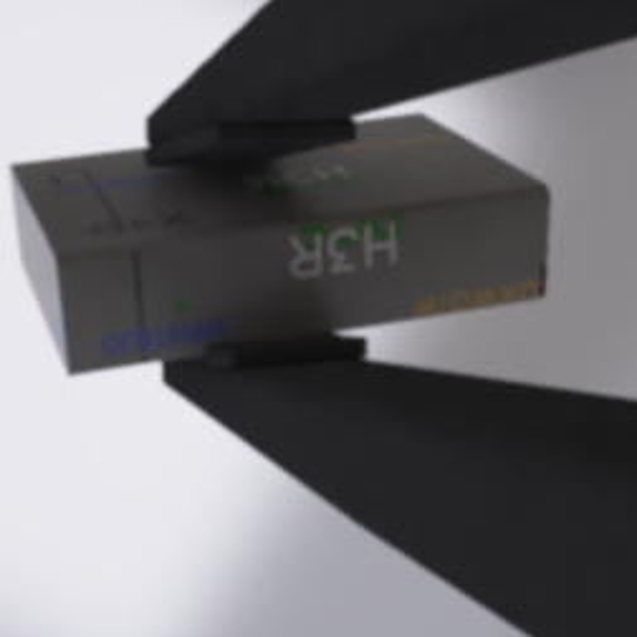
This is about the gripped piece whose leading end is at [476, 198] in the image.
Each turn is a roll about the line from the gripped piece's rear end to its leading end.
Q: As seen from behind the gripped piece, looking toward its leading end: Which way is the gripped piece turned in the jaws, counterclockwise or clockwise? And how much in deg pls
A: clockwise, 19°
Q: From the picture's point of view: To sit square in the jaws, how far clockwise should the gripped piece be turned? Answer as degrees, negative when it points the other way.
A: -19
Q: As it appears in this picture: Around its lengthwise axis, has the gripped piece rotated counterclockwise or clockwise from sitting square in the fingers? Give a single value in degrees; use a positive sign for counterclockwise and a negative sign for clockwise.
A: -19
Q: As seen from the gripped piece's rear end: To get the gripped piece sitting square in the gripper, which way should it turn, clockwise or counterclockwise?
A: counterclockwise
